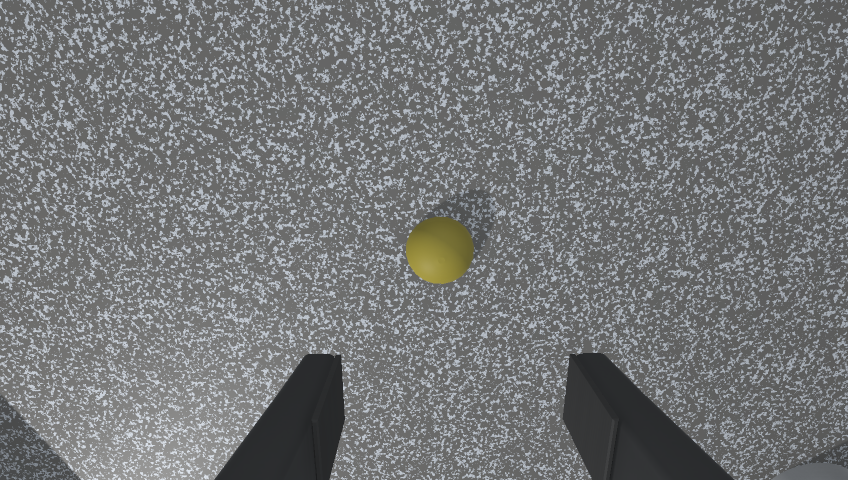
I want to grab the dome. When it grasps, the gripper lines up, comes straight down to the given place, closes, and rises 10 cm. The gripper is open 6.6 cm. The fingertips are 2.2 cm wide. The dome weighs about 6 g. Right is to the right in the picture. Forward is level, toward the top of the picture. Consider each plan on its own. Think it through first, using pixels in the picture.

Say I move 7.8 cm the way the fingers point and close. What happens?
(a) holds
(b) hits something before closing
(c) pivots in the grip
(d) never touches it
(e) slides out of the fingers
Open fingertips: [373, 287] and [510, 287]
Their height above the table: 1.1 cm
Way in: clear.
The fingers overlap it by 0.6 cm from their tips.
They meet a corner or a slope.
That's too steep for friction to hold.
Answer: e

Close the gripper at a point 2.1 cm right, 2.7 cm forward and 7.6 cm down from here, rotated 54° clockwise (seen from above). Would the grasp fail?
Open fingertips: [446, 175] and [525, 288]
Their height above the table: 1.3 cm
Way in: clear.
Between the pads: nothing. They close 0.2 cm to the side of it.
Answer: Yes

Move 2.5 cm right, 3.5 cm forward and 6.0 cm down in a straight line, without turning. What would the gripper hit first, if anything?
Path of the gripper's tip: [454, 387] to [505, 226]
Height above the table: 8.9 cm to 2.8 cm
Nothing is in the way.
Answer: Nothing

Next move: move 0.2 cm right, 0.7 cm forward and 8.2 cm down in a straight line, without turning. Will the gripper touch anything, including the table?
Path of the gripper's tip: [454, 387] to [445, 270]
Height above the table: 8.9 cm to 0.7 cm
Nothing is in the way.
Answer: No.
